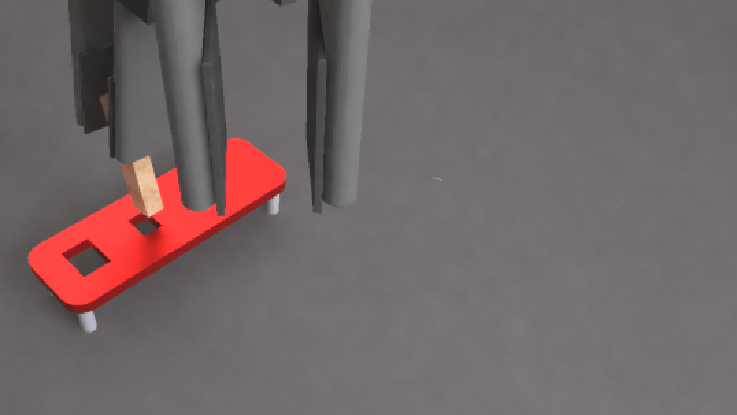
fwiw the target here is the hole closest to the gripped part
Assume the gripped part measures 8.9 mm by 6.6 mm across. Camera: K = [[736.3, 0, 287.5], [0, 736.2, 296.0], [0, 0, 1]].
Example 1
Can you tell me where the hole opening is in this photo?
(144, 223)

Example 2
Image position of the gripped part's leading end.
(148, 207)

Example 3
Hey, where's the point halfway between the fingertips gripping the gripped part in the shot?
(125, 134)

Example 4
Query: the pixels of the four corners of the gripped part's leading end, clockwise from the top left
(133, 207), (148, 198), (163, 208), (148, 217)

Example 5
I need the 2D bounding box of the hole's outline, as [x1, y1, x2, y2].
[127, 210, 162, 236]

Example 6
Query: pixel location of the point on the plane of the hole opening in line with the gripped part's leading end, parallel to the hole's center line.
(150, 218)

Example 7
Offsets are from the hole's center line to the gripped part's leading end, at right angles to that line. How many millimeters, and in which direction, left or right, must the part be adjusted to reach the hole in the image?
2.2 mm, left

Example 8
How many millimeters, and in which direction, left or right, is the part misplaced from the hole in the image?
2.2 mm, right

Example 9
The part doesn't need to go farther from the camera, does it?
No, it doesn't.

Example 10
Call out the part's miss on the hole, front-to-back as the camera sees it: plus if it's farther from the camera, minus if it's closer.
+1.7 mm

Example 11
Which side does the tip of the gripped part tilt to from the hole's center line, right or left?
Right

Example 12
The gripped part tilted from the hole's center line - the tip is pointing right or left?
Right

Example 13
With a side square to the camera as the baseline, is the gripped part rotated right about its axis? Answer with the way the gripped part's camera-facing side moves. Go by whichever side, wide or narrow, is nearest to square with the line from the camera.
Yes
